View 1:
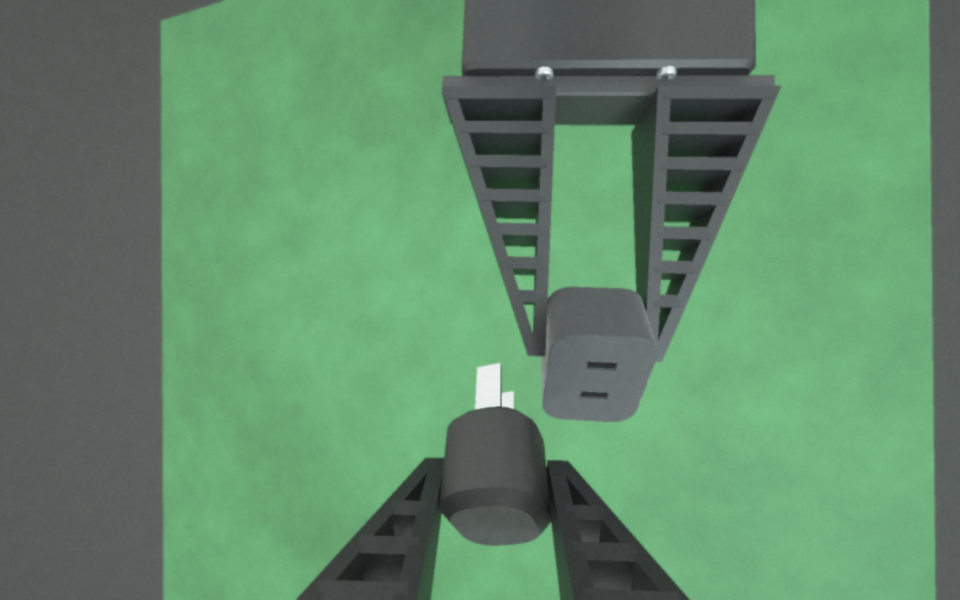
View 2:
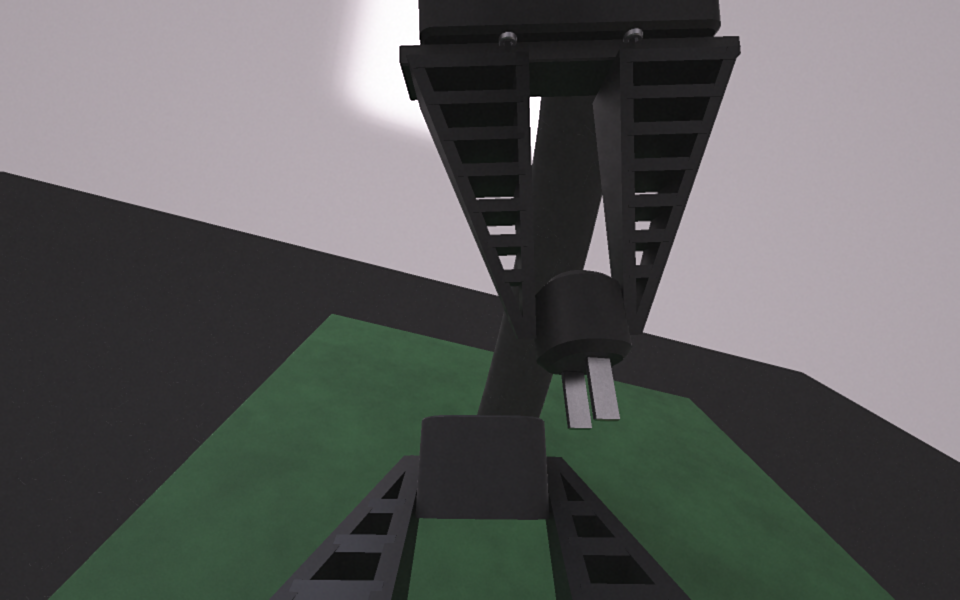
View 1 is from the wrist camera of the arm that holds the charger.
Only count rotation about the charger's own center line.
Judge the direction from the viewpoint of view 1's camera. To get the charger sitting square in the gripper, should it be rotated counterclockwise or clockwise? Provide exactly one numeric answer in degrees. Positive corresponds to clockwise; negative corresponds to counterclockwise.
18
